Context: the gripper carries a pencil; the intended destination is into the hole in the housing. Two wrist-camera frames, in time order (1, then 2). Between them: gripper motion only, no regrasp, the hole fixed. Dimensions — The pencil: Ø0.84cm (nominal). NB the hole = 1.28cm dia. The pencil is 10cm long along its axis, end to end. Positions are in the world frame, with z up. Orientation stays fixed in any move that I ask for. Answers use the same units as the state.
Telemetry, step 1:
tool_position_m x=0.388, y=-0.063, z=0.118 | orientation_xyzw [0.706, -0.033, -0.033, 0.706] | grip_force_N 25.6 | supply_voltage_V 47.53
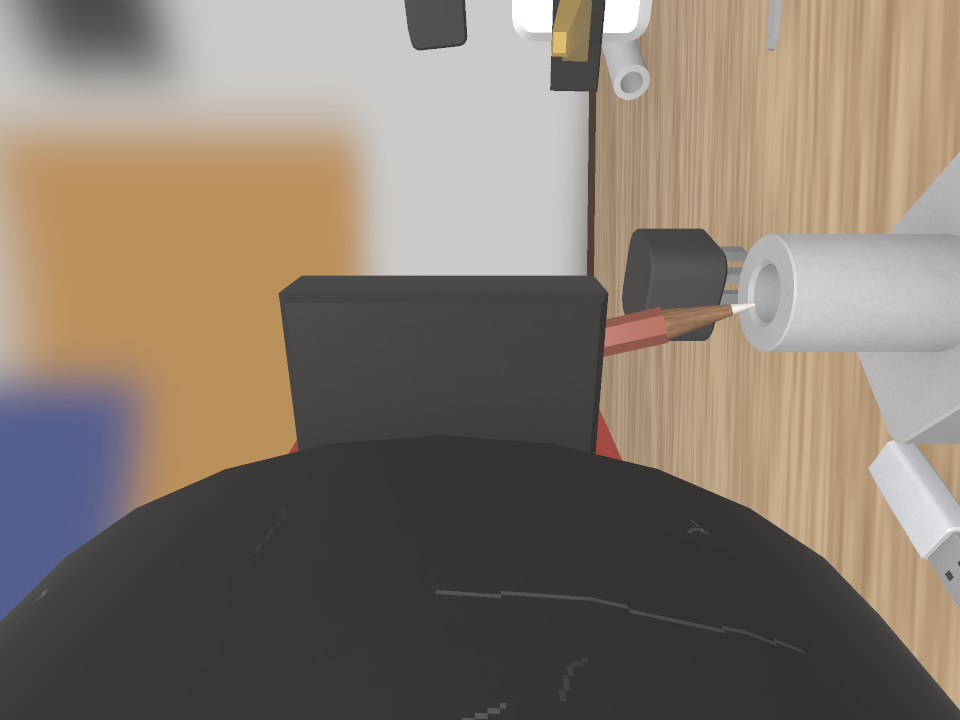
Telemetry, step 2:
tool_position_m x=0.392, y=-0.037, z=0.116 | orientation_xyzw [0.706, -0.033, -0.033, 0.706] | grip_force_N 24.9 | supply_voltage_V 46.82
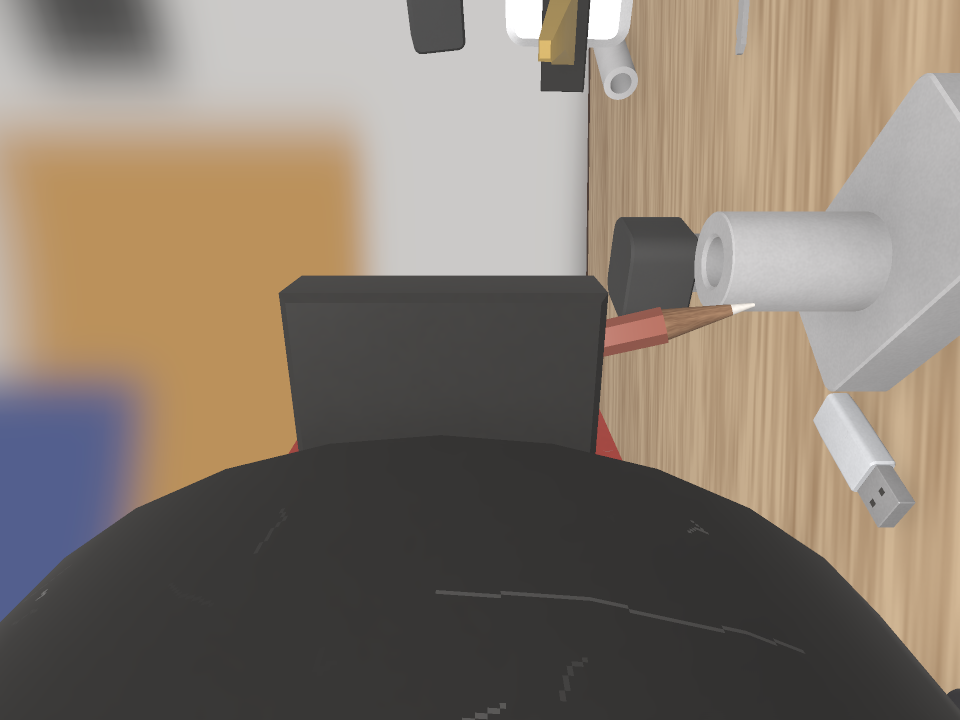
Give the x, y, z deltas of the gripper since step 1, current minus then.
x=0.004, y=0.026, z=-0.002

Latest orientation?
[0.706, -0.033, -0.033, 0.706]

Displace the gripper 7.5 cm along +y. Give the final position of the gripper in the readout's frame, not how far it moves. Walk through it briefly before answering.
Now at x=0.392, y=-0.037, z=0.116
Move by x=0.000, y=0.075, z=0.000
x: 0.392 + 0.000 = 0.392
y: -0.037 + 0.075 = 0.038
z: 0.116 + 0.000 = 0.116
Answer: x=0.392, y=0.038, z=0.116
